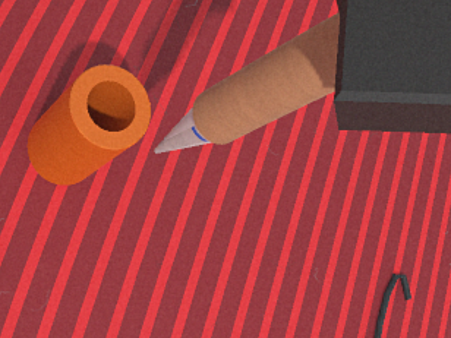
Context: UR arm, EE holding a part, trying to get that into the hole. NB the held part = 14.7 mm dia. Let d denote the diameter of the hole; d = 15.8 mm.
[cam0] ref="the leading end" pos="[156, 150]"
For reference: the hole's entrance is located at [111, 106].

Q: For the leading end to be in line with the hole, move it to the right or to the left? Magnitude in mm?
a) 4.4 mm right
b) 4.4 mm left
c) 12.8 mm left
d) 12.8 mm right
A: c

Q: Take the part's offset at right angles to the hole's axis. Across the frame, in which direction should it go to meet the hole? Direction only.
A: left

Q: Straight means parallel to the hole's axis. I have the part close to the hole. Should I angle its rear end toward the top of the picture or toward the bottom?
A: Bottom

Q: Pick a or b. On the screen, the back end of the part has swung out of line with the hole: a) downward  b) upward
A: b

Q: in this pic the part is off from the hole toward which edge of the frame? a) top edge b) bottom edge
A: b

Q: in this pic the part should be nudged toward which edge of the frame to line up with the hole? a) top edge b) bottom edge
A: a
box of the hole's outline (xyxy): [86, 80, 135, 131]
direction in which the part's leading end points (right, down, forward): [-0.74, 0.21, 0.64]
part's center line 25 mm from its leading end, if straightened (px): [196, 125]
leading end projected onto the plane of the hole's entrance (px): [145, 157]
